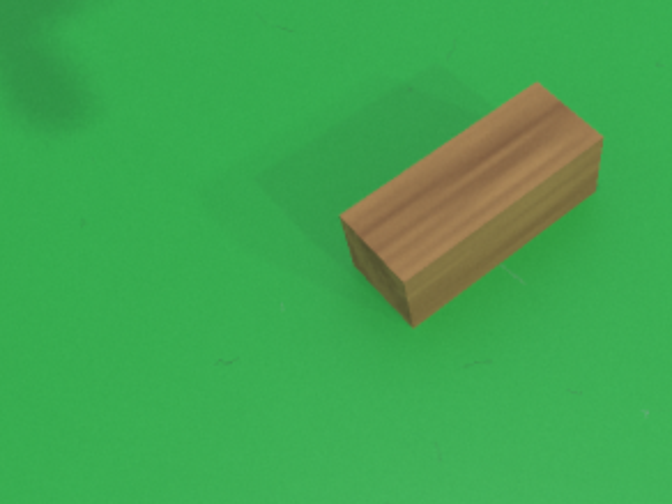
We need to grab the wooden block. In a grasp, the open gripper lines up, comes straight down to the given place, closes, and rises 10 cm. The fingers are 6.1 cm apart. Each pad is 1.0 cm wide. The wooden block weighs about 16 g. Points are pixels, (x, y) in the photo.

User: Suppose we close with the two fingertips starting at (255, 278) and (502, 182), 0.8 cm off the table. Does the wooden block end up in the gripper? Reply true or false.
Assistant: false
